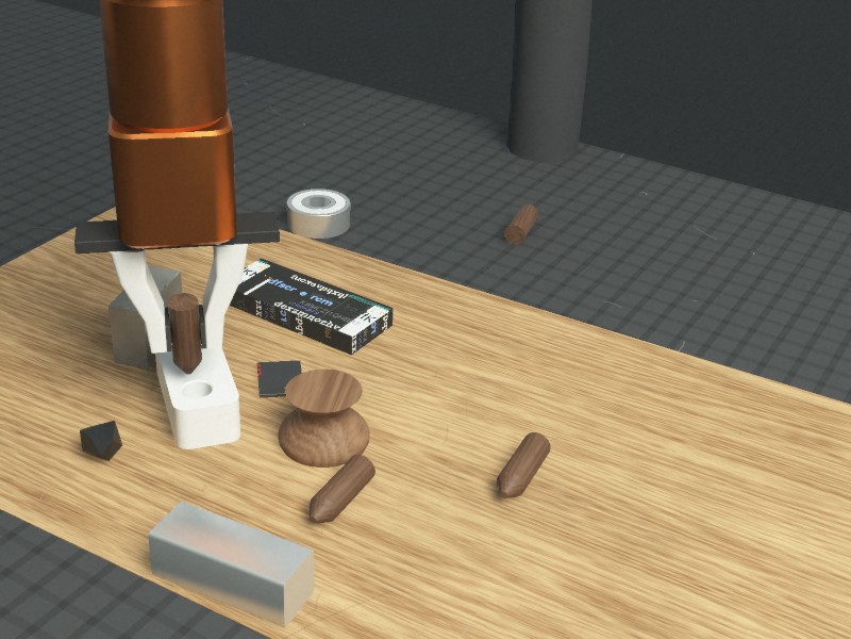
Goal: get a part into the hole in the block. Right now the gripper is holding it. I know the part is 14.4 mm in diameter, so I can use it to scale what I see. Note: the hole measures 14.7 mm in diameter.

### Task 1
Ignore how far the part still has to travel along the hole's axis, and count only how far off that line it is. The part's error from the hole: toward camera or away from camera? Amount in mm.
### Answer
Away from camera, 8.1 mm.
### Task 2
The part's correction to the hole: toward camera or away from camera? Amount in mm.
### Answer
Toward camera, 8.1 mm.
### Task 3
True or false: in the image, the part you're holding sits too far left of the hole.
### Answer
True
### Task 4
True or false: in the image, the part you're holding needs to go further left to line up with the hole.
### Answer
False
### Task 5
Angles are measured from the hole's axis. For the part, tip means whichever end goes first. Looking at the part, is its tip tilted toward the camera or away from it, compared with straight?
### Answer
away
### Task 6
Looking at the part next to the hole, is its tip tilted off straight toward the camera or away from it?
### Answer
Its tip is tilted off away from the camera.
